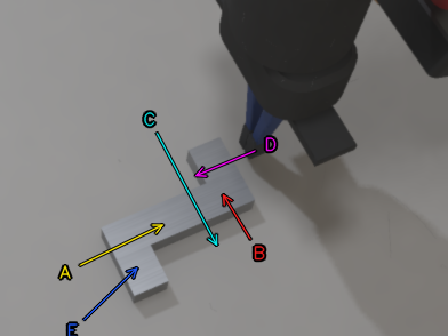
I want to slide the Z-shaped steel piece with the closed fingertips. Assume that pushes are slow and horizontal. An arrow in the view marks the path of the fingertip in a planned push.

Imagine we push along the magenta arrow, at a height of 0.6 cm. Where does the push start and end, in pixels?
From (255, 150) to (196, 175)

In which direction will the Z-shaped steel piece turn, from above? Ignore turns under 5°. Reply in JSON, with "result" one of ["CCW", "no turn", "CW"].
{"result": "CCW"}
